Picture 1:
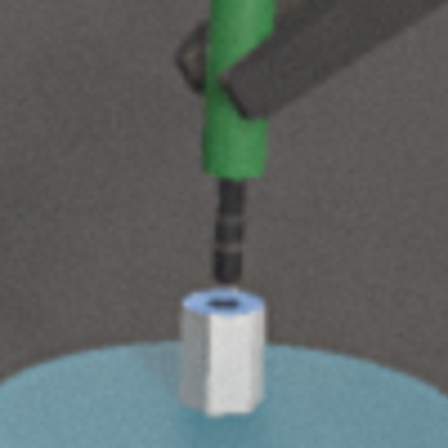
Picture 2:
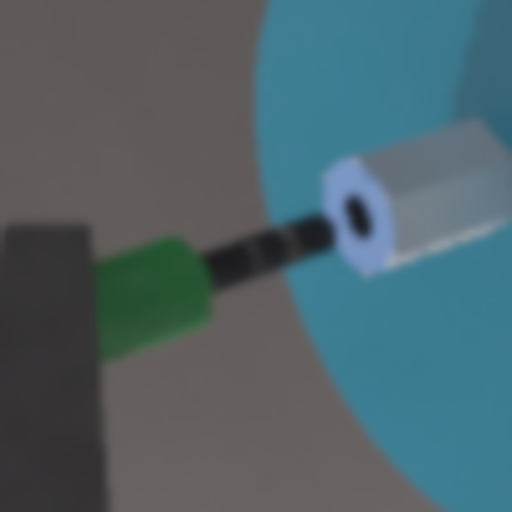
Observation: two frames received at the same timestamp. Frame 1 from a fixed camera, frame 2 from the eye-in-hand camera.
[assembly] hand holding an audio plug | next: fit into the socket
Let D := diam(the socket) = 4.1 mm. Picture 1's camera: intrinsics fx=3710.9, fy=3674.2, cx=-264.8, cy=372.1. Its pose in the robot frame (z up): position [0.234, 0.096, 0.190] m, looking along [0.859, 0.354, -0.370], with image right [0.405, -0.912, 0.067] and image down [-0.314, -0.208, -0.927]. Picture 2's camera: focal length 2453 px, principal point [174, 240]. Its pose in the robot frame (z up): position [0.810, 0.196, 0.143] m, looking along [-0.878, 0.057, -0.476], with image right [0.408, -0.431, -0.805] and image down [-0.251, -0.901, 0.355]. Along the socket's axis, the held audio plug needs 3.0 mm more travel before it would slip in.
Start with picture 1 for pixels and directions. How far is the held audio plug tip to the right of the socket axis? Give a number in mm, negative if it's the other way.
0.2

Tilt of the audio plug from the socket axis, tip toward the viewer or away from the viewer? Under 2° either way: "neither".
neither

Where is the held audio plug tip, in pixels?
[226, 280]

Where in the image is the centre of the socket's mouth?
[223, 303]

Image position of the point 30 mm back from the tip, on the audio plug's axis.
[240, 39]

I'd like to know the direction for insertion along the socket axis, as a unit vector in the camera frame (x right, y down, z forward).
[0.01, 0.94, 0.34]

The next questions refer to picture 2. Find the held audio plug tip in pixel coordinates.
[329, 229]

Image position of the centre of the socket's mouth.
[358, 216]

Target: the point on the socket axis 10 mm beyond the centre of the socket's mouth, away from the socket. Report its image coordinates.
[256, 251]

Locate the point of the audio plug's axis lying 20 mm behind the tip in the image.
[119, 305]

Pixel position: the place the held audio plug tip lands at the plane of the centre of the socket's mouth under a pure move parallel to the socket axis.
[359, 219]

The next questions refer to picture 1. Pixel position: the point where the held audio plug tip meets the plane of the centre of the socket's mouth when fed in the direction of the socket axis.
[225, 304]
